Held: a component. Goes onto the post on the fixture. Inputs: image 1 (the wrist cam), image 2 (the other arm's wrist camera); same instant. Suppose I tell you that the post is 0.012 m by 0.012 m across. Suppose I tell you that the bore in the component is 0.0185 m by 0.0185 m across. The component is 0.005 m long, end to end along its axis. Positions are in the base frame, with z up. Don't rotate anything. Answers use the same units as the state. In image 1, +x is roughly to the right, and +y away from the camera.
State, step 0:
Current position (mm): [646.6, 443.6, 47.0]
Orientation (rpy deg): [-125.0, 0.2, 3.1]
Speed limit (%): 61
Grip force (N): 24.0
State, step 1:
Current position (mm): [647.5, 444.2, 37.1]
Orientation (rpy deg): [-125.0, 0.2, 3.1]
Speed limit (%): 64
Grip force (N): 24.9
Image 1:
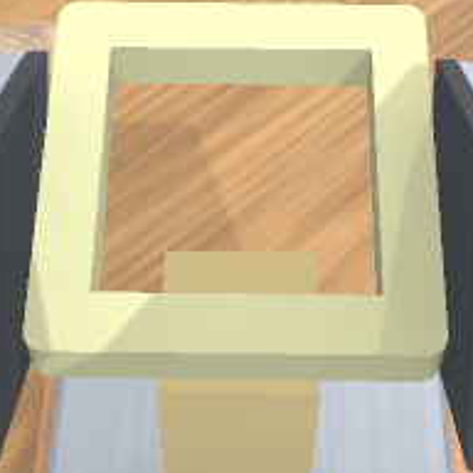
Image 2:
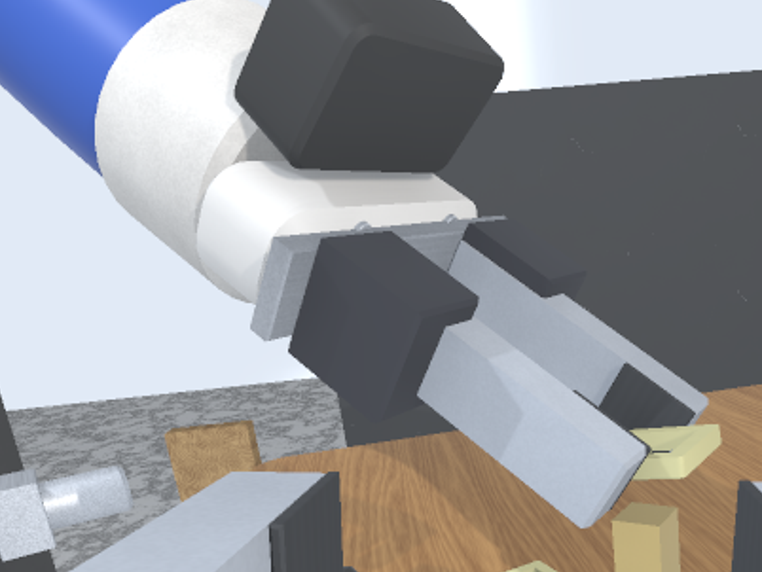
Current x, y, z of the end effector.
[647.5, 444.2, 37.1]

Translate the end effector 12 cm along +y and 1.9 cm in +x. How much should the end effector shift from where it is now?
[19.0, 120.0, 0.0]

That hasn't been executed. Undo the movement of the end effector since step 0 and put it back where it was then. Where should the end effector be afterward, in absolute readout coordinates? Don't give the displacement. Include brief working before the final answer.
Now at [647.5, 444.2, 37.1]
Move by [-0.9, -0.6, 9.9]
x: 647.5 - 0.9 = 646.6
y: 444.2 - 0.6 = 443.6
z: 37.1 + 9.9 = 47.0
Answer: [646.6, 443.6, 47.0]
